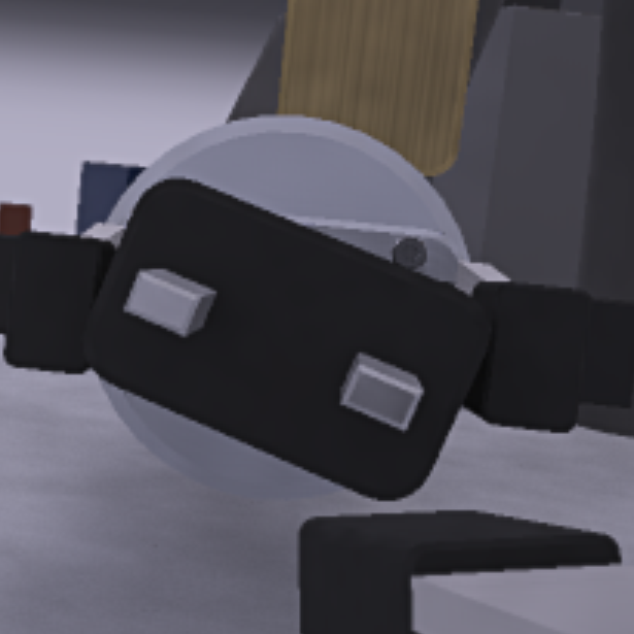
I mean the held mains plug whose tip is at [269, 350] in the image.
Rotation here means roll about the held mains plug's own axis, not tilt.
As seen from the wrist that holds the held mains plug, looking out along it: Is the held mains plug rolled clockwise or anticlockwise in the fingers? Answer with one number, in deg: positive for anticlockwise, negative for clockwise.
16

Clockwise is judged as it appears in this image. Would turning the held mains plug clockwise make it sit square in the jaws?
no

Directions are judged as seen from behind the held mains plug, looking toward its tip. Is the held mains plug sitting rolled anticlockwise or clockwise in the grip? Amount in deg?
16 deg anticlockwise

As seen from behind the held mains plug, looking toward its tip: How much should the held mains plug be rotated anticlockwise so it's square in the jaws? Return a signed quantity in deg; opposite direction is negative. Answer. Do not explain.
-16
